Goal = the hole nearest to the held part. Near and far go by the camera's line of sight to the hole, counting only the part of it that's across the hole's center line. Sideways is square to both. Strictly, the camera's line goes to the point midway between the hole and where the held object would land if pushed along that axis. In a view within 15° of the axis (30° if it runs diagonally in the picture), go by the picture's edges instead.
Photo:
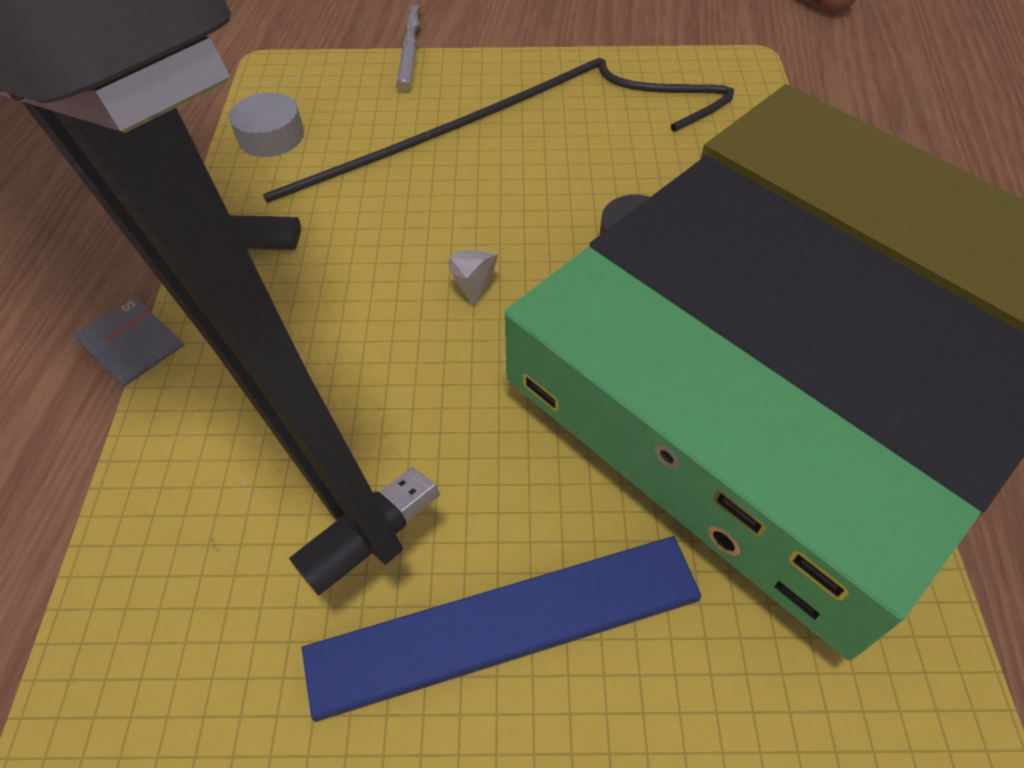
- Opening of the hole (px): (540,392)
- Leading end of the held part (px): (426,480)
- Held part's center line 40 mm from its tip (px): (304,576)
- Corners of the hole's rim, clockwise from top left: (525,375), (555,400), (555,409), (525,385)
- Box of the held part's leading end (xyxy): [411, 465, 441, 495]
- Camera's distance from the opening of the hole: 23.0 cm
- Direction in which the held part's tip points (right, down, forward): [0.73, -0.56, 0.39]
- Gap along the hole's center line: 0.0449 m
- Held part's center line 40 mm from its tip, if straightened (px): (306,579)
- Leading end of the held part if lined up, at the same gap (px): (428,486)
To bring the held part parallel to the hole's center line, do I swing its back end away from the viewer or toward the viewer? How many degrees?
Toward, 1 deg
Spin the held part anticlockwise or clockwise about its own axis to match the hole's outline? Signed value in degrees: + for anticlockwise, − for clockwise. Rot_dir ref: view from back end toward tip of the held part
-22
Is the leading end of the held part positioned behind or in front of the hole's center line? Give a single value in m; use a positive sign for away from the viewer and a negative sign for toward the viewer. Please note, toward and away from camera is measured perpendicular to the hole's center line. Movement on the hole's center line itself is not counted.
-0.0032
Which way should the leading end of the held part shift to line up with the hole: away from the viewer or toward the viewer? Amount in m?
Away, 0.0032 m
